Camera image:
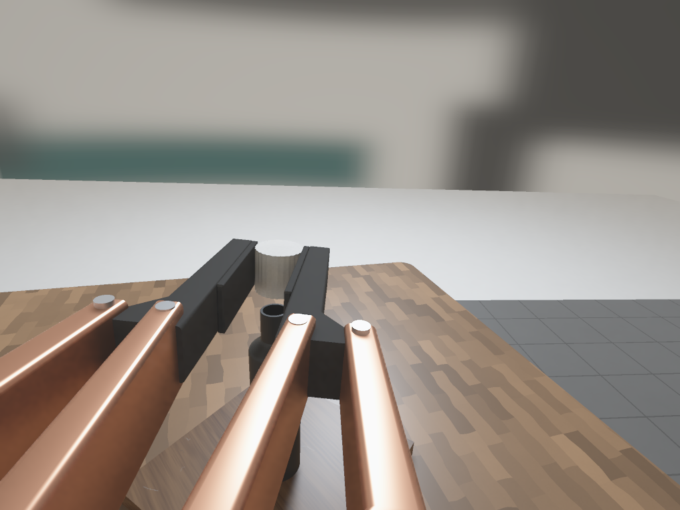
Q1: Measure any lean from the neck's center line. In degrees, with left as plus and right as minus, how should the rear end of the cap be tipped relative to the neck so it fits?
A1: +2.1°
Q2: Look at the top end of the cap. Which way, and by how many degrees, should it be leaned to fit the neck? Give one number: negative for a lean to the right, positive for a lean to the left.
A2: +2.1°
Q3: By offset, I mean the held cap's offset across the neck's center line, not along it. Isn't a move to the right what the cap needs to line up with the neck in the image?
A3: No
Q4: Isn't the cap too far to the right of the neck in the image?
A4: Yes
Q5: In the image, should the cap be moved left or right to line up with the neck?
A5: Left
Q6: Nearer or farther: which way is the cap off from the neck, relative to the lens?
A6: Nearer
